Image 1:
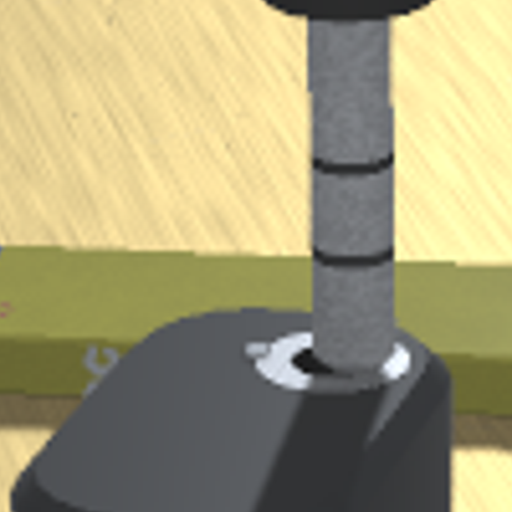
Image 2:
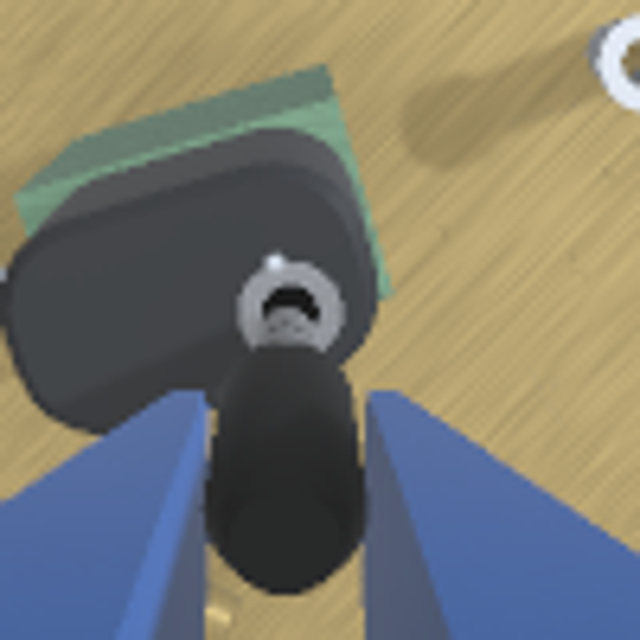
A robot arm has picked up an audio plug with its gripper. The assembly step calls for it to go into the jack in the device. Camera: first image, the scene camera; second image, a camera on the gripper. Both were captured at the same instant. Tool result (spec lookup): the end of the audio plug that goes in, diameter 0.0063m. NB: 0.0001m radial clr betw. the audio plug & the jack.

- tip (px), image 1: (354, 362)
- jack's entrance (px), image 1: (333, 361)
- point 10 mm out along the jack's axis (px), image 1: (330, 240)
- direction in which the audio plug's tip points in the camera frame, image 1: [0.03, 0.94, 0.33]
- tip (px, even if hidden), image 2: (286, 332)
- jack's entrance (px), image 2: (290, 312)
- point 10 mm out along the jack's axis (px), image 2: (290, 332)
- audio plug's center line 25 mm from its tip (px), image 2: (286, 392)
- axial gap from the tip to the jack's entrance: 1 mm
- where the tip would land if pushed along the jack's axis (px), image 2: (286, 331)
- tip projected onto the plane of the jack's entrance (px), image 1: (354, 369)
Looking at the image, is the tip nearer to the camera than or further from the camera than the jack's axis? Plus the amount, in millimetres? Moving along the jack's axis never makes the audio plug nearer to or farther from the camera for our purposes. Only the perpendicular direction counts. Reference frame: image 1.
2 mm nearer
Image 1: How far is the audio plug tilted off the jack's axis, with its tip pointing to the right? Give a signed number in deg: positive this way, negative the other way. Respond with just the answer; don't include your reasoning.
0
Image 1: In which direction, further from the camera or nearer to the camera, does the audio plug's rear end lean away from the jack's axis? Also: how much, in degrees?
0°
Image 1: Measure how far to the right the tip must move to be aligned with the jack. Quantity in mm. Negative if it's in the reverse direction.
-2
